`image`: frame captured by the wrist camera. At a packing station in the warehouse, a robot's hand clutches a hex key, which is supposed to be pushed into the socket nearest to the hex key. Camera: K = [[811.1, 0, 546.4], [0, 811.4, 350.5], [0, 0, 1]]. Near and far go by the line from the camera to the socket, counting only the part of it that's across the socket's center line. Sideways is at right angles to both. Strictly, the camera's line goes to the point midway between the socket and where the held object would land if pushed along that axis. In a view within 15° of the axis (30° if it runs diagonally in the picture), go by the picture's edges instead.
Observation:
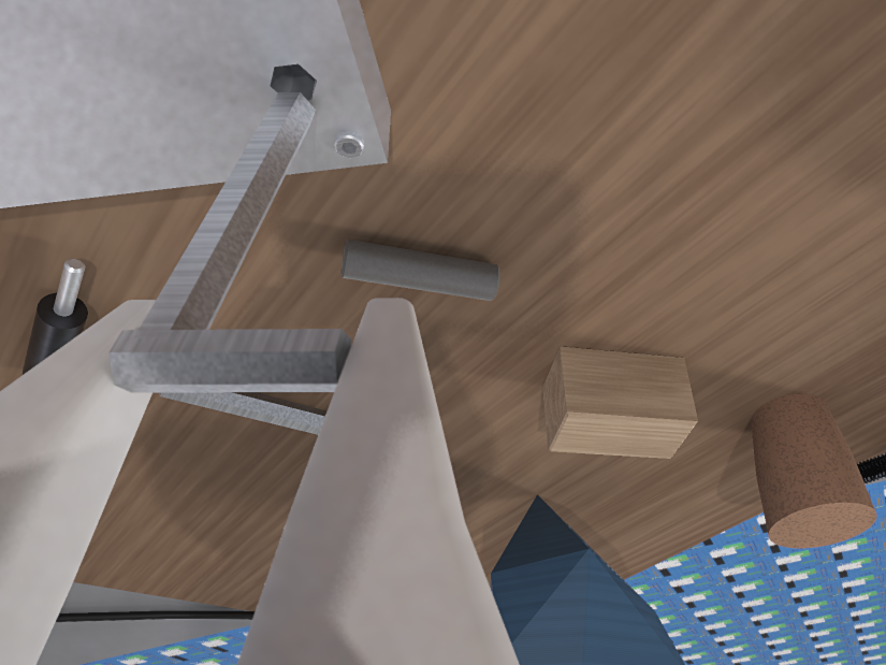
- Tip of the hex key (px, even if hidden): (294, 109)
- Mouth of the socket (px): (293, 83)
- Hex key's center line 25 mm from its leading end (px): (251, 188)
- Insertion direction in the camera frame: [-0.07, -0.80, 0.60]
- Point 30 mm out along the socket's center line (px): (270, 209)
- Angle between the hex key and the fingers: 0°
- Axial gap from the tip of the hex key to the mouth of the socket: 0.8 mm
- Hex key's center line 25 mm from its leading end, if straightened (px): (276, 211)
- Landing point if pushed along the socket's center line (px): (295, 106)

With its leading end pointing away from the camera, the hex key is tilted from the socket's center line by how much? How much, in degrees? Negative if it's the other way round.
7

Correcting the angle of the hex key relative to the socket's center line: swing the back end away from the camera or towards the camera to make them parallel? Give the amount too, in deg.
7° away

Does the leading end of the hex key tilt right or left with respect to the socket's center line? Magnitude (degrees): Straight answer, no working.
9° right

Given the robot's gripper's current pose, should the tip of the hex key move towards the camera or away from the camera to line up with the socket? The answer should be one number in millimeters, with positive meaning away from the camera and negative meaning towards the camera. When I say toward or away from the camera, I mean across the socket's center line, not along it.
-4.4

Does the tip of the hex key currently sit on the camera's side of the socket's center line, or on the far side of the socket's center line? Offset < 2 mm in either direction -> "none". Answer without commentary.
Far side
